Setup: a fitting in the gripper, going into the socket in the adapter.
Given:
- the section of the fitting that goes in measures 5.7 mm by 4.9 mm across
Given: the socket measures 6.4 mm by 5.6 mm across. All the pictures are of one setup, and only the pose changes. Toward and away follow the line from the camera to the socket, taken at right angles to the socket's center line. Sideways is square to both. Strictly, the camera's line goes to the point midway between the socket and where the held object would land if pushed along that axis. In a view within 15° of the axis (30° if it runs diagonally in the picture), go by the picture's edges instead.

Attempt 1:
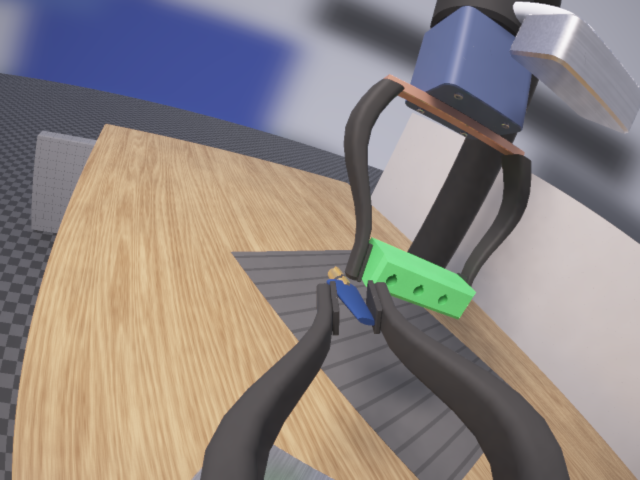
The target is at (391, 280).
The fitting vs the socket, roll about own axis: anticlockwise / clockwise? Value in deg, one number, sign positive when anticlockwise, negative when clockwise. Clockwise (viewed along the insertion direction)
-1
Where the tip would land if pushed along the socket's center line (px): (328, 261)

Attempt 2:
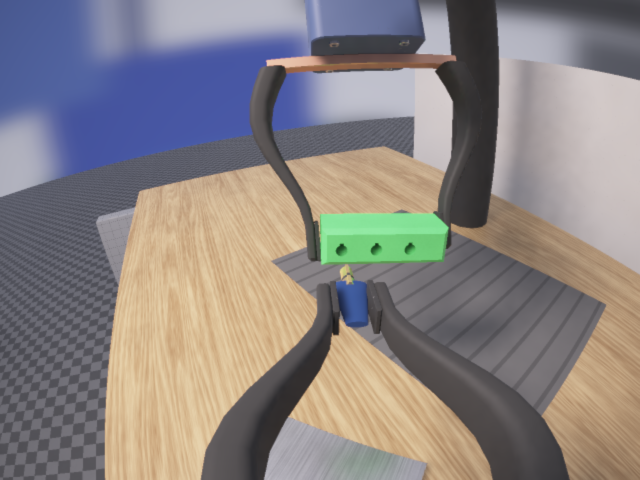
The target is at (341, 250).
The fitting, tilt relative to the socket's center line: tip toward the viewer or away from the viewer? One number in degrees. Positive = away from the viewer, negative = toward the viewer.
0
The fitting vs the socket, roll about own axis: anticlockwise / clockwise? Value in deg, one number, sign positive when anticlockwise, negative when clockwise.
0
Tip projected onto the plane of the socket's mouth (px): (341, 250)

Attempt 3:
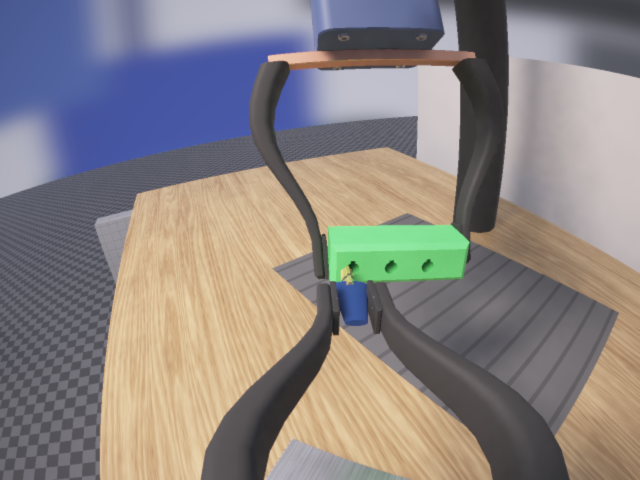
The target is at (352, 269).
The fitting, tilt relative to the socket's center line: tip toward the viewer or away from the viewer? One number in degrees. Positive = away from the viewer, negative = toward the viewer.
2
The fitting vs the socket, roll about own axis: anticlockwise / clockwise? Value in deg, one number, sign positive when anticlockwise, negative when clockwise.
0
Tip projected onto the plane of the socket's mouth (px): (346, 270)

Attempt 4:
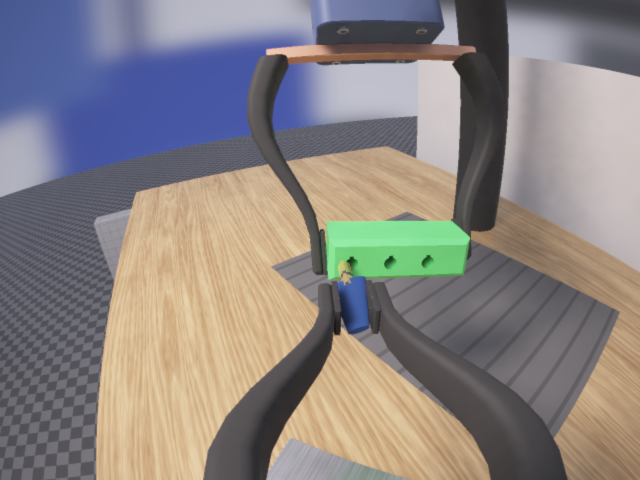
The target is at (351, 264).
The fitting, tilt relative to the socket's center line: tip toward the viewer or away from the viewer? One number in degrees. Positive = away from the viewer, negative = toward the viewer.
-8
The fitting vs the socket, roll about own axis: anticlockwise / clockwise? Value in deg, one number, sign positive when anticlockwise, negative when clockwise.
22
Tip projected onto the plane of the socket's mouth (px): (343, 265)

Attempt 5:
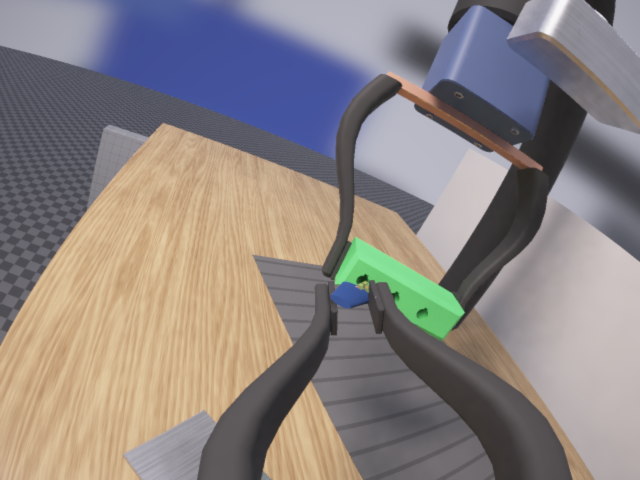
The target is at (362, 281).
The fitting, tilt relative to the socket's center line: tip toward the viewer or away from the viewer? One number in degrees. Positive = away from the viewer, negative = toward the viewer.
19
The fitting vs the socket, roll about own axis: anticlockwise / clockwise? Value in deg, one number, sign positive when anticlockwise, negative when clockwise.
4
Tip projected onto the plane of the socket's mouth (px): (362, 281)

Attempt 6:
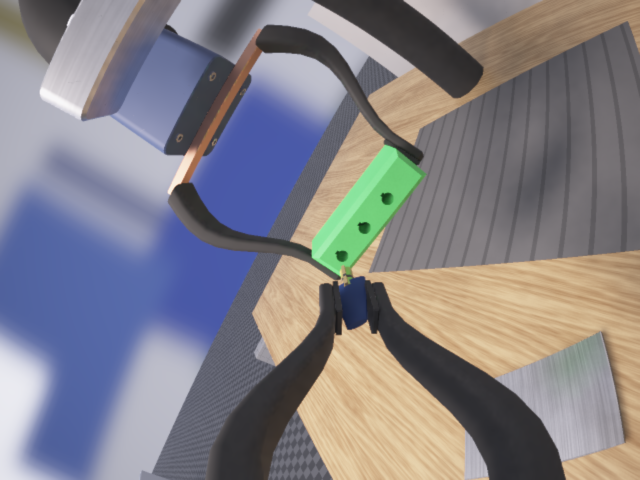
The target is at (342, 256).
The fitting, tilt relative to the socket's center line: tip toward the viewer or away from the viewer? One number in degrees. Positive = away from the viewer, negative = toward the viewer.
-2
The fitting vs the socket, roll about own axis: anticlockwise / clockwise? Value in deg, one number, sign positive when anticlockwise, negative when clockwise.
-24
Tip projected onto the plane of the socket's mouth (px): (342, 256)

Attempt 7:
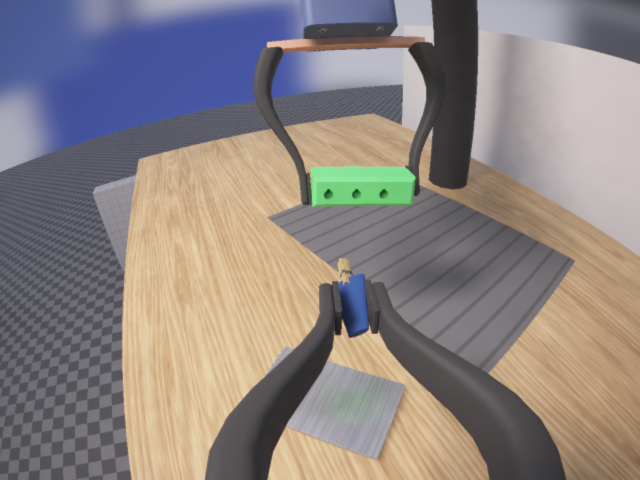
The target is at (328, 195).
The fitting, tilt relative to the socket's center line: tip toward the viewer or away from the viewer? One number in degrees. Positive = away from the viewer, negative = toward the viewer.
-7
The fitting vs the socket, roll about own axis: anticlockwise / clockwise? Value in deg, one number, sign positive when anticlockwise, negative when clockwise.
30
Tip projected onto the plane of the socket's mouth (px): (330, 200)

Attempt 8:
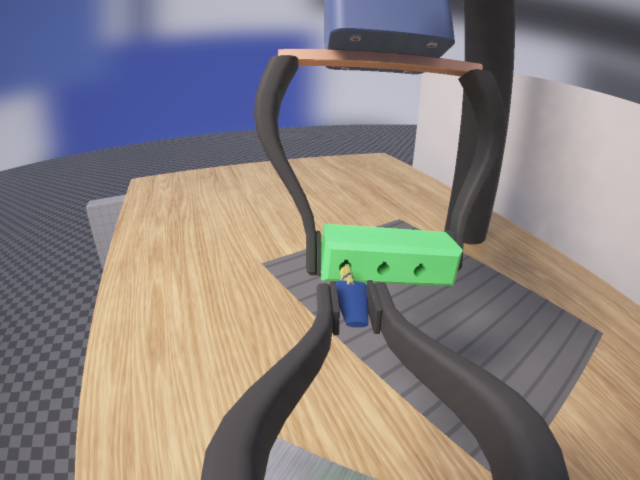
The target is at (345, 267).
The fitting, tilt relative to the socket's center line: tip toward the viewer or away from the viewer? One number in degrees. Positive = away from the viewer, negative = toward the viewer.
0
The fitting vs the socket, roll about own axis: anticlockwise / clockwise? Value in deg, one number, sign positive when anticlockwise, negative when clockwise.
0
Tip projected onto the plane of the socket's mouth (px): (345, 267)
